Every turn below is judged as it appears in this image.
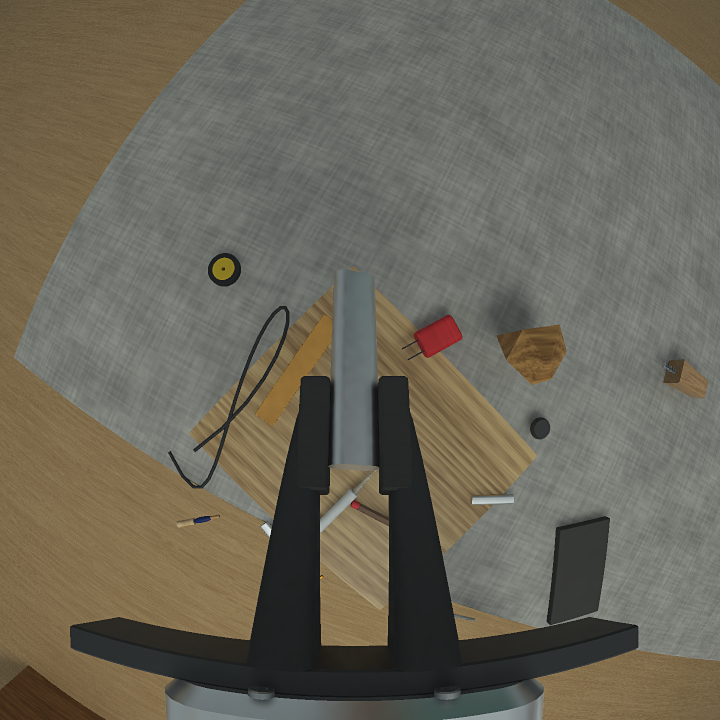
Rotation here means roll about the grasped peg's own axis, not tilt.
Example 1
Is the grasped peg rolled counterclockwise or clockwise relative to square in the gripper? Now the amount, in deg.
Clockwise, 18°
